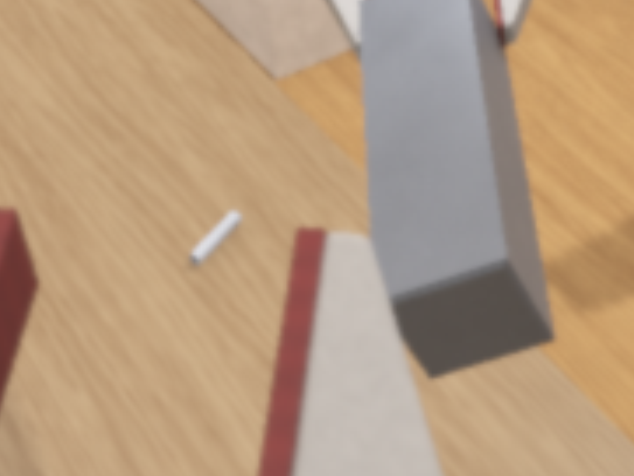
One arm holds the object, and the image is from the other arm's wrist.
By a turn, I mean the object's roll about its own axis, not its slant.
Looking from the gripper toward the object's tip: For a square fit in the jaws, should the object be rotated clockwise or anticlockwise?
Anticlockwise
